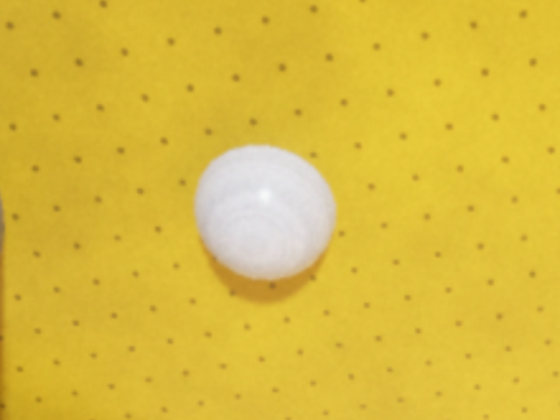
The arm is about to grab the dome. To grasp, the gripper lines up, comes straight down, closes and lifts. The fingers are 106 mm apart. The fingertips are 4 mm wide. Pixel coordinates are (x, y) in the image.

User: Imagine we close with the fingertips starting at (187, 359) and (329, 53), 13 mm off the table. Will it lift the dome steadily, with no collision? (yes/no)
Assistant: no
